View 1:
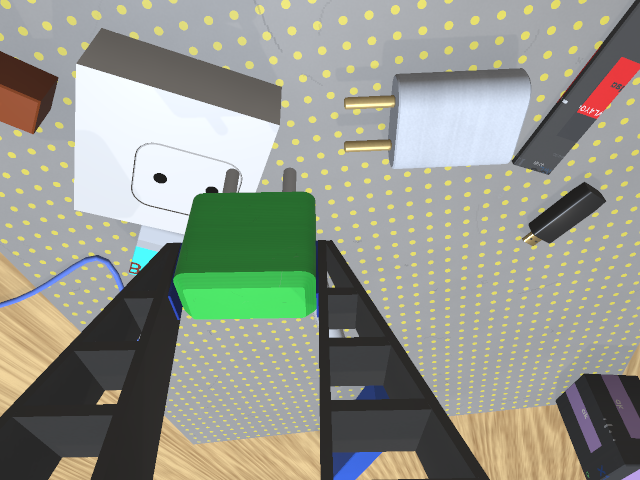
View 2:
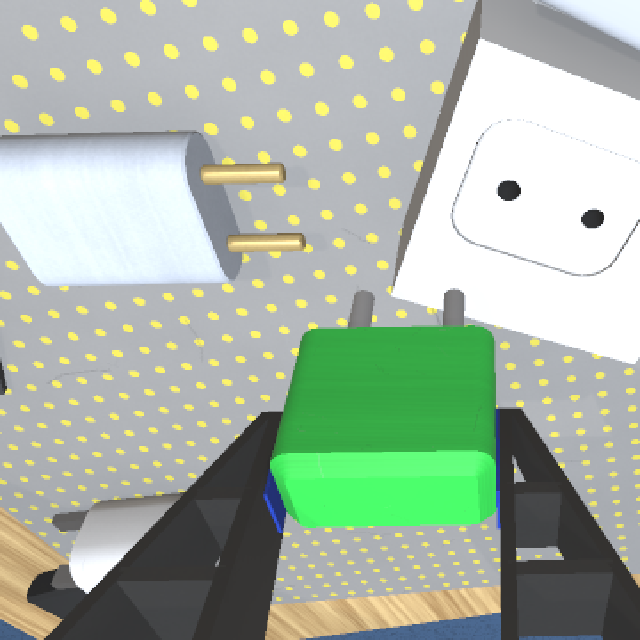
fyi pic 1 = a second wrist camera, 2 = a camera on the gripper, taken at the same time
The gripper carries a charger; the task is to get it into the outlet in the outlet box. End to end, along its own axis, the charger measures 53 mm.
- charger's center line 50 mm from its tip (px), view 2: x=387, y=487
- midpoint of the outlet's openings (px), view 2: x=551, y=205
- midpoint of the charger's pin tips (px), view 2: x=409, y=295
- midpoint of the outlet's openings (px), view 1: x=186, y=184
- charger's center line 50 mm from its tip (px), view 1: x=247, y=294

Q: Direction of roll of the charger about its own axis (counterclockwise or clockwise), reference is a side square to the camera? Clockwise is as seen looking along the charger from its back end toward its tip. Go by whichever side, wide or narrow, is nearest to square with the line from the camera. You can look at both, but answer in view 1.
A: counterclockwise
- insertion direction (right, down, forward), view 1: [-0.03, -0.71, 0.70]
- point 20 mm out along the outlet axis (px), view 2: x=555, y=265
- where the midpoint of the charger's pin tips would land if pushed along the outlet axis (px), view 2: x=414, y=260

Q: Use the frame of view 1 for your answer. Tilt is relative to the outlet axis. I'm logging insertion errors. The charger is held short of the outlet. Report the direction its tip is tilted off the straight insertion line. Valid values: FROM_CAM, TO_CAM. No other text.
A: TO_CAM

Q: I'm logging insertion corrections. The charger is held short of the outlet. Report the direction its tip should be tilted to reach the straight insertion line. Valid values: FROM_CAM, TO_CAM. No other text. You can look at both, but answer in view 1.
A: FROM_CAM
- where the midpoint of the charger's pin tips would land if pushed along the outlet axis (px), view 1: x=263, y=151
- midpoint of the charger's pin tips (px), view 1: x=261, y=172

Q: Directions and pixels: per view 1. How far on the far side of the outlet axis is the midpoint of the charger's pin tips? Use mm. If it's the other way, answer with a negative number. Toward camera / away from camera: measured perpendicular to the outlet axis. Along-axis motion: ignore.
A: -22

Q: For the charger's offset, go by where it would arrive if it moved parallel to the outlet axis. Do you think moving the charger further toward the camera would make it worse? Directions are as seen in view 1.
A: Yes
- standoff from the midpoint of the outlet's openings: 12 mm

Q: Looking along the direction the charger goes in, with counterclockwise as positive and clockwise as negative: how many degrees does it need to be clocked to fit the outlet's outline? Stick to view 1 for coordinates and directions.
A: -21°
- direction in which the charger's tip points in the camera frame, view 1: [-0.01, -0.73, 0.68]

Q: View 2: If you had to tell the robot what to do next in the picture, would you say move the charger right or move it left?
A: I'd say move it right.

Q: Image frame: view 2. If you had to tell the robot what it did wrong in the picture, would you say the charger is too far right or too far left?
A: I'd say it's too far left.
